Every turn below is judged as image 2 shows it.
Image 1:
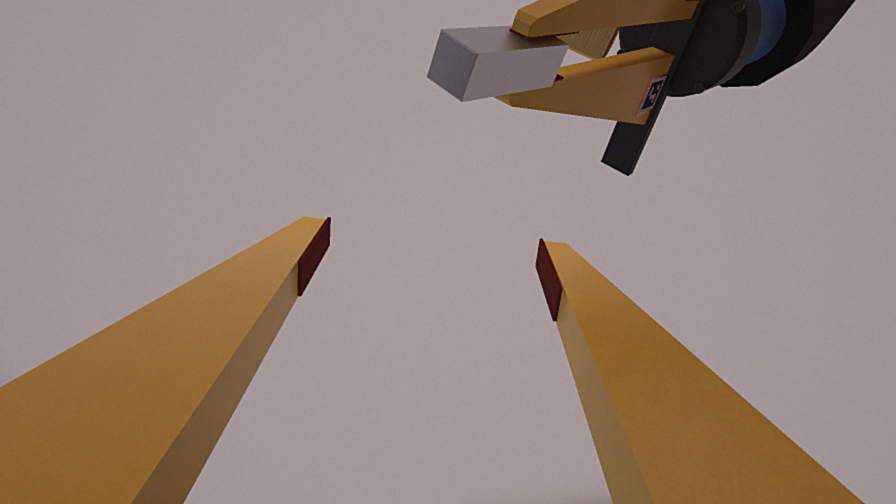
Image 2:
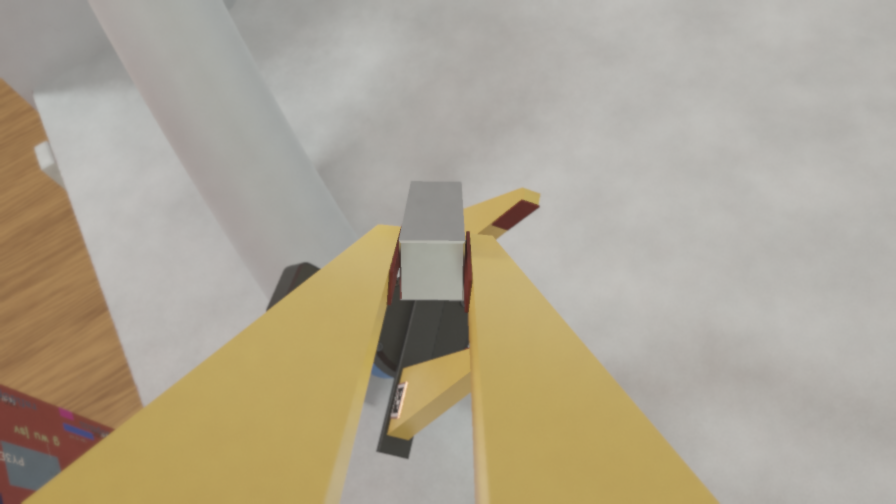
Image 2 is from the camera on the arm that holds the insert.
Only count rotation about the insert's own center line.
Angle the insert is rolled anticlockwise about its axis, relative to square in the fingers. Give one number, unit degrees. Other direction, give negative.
5.2
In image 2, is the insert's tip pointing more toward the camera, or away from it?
Away
